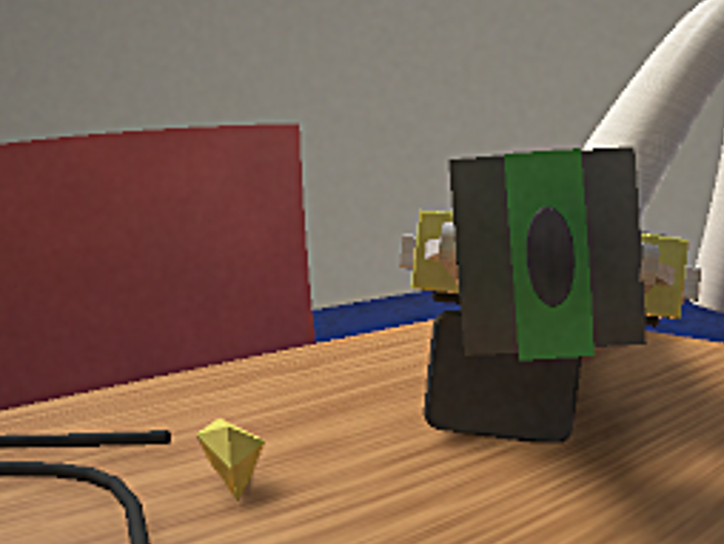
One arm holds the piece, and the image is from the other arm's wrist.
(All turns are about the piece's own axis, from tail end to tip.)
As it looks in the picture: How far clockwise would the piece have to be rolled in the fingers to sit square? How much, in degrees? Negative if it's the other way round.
10
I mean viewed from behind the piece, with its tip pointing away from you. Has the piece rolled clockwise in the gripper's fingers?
yes
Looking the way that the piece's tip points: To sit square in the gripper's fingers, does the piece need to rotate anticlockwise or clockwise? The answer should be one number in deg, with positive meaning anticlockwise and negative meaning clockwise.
10
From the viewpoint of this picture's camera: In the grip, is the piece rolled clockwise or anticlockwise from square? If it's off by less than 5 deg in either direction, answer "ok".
anticlockwise
